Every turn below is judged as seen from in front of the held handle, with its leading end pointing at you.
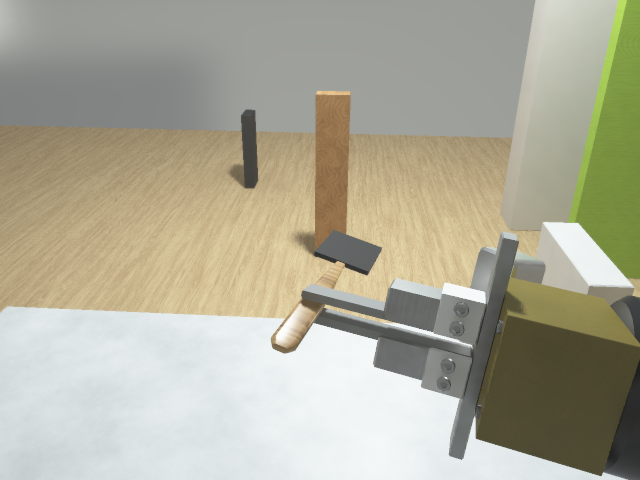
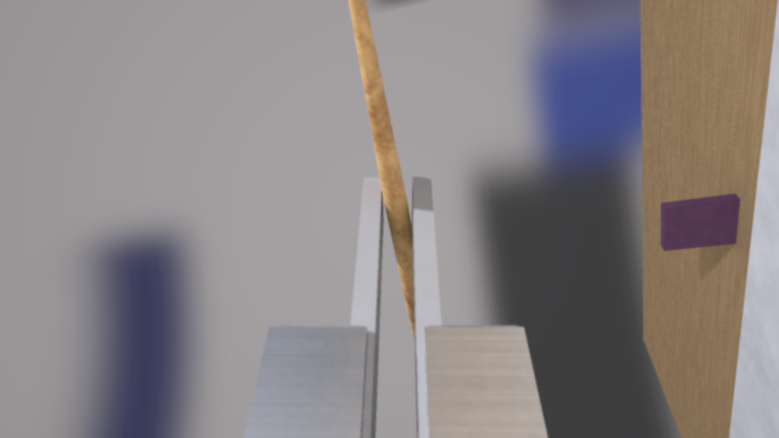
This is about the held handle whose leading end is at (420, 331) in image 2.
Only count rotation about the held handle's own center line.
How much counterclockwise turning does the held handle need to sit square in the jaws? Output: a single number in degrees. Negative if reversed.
8
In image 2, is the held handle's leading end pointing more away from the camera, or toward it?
away
